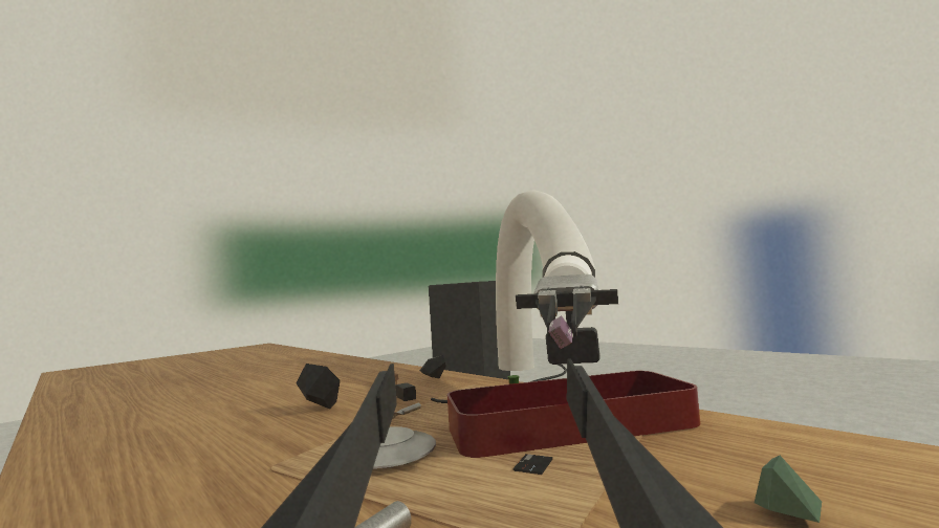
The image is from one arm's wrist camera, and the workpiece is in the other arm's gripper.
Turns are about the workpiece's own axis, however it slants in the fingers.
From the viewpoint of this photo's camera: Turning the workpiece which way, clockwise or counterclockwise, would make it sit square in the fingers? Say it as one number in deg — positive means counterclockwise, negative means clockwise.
-29

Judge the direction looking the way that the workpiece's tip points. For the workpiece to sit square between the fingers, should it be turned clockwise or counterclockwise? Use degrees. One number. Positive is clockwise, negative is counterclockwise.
-29

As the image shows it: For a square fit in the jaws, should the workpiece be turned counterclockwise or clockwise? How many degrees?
clockwise, 29 degrees
